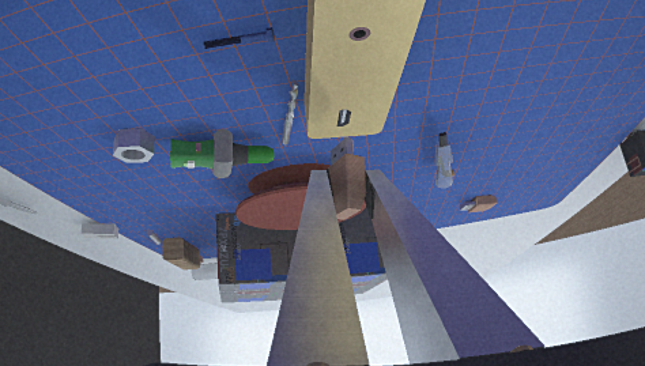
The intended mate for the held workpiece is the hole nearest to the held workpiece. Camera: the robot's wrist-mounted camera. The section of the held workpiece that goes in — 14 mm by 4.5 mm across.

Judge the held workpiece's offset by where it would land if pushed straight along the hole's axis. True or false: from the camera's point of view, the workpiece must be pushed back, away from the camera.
False
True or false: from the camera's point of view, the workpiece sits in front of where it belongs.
False
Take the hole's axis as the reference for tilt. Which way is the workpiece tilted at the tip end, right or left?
Right
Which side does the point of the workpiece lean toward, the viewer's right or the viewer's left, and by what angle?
The viewer's right, 4.7°
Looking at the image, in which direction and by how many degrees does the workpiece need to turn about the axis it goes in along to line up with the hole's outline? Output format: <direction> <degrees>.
counterclockwise 22.9
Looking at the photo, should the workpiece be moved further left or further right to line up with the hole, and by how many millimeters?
Further right, 2.1 mm
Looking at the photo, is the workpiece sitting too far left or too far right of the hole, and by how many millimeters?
Too far left, 2.1 mm
